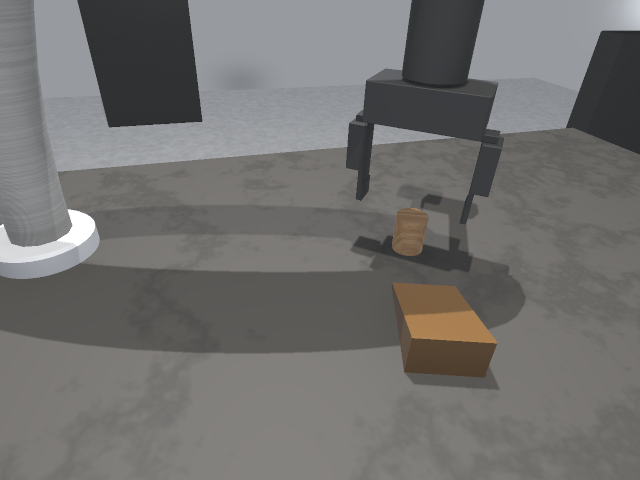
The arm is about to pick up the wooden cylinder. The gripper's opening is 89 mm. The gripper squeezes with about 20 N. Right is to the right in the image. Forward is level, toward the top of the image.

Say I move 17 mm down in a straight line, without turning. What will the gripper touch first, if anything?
Nothing
